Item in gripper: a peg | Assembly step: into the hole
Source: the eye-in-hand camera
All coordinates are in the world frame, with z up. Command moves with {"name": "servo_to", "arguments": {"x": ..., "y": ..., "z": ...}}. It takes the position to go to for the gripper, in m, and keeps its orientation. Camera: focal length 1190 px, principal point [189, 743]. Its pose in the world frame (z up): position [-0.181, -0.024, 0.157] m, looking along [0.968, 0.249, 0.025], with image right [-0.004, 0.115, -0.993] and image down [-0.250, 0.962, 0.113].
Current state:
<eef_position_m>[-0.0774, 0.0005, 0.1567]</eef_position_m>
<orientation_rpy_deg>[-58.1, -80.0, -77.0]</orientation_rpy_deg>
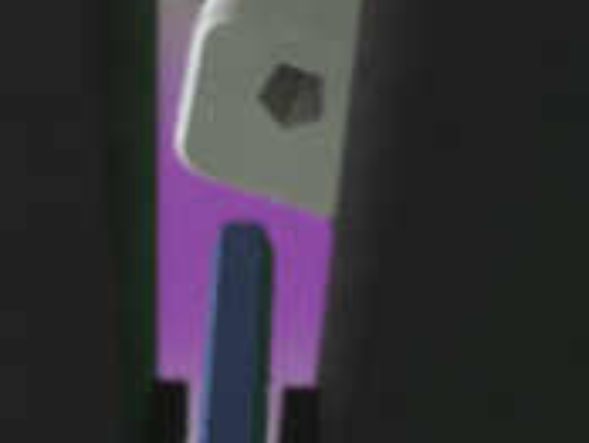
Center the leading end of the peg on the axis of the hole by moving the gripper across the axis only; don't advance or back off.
{"name": "servo_to", "arguments": {"x": -0.0806, "y": -0.0020, "z": 0.1554}}
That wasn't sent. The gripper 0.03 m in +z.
{"name": "servo_to", "arguments": {"x": -0.0774, "y": 0.0005, "z": 0.1867}}
